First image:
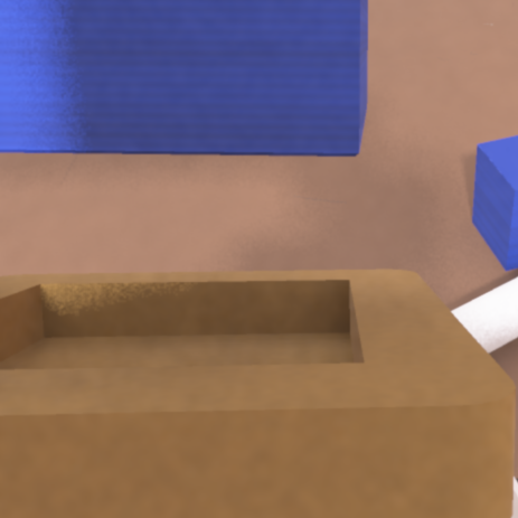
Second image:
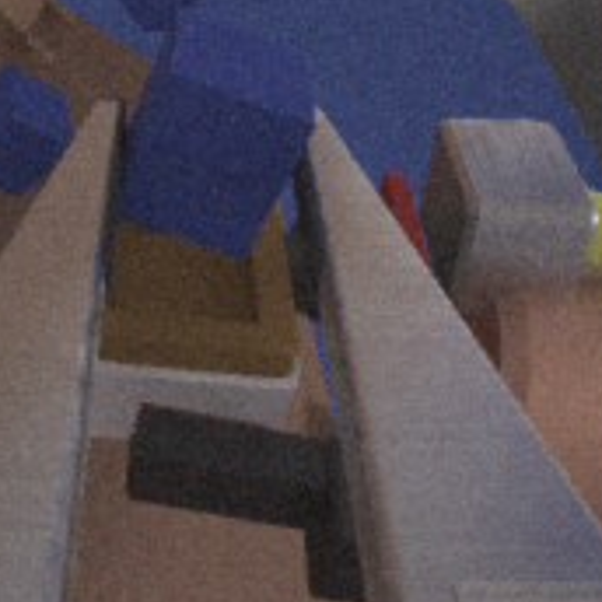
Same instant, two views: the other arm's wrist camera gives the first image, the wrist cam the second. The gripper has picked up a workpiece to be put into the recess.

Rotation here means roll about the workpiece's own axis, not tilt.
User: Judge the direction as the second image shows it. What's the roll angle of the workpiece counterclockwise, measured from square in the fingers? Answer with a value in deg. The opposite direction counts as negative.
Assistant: -2

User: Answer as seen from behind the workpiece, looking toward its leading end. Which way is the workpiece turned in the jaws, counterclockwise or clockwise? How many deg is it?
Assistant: Clockwise, 2°

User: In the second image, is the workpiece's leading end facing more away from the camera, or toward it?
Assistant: Away

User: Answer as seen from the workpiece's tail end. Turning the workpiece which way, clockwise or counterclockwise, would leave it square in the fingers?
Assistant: Counterclockwise

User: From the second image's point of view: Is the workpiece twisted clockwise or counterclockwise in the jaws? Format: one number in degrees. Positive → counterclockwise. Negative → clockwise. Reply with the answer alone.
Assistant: -2
